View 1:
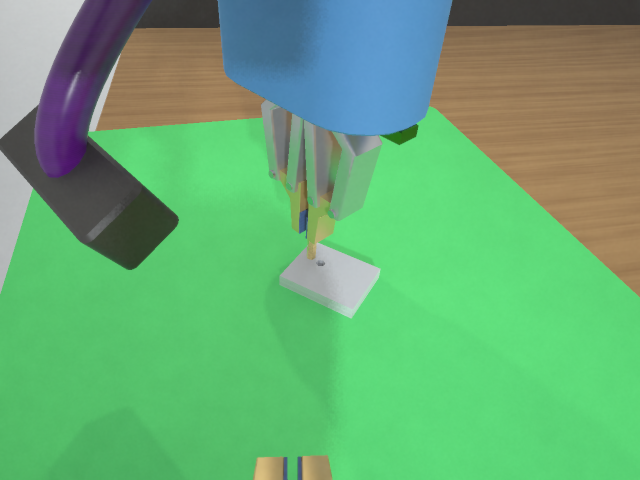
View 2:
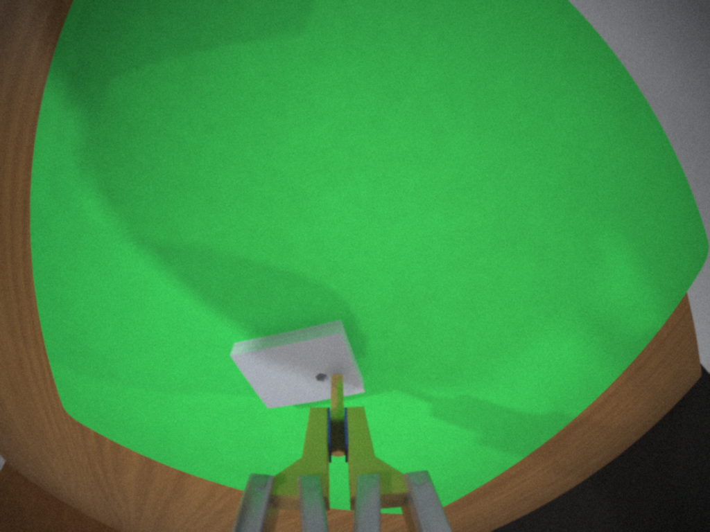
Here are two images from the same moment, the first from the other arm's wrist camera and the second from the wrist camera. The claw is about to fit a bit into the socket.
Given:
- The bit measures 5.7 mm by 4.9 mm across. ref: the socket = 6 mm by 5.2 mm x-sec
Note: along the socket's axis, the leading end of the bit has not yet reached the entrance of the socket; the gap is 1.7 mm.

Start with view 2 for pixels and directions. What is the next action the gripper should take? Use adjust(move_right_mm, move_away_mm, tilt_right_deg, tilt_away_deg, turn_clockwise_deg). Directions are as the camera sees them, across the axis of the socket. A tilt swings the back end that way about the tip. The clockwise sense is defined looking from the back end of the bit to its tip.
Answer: adjust(-6.4, 2.4, 0, -1, -16)
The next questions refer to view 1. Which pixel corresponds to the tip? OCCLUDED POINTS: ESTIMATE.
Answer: (310, 257)
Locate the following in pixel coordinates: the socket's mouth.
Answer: (320, 263)
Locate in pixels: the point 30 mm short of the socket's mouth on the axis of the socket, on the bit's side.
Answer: (323, 225)
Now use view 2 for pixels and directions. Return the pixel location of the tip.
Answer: (336, 377)
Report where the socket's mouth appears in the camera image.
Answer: (321, 377)
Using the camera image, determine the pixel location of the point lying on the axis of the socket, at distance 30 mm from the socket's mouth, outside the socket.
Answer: (320, 437)
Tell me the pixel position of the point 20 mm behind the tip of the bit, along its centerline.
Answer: (337, 416)
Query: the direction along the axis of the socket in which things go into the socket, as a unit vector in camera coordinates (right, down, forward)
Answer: [-0.06, -0.48, 0.88]
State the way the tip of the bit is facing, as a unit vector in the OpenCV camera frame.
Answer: [-0.05, -0.50, 0.87]
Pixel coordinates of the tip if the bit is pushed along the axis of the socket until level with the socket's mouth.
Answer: (336, 374)
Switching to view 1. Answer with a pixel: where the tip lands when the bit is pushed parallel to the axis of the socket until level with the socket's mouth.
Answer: (310, 259)
